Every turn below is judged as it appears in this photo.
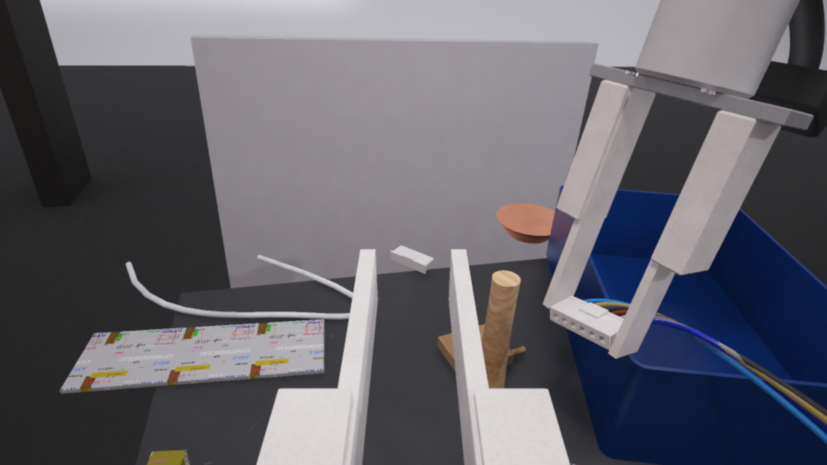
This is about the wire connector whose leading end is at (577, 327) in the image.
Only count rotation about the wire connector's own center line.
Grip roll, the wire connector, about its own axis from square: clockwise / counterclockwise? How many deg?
counterclockwise, 13 degrees
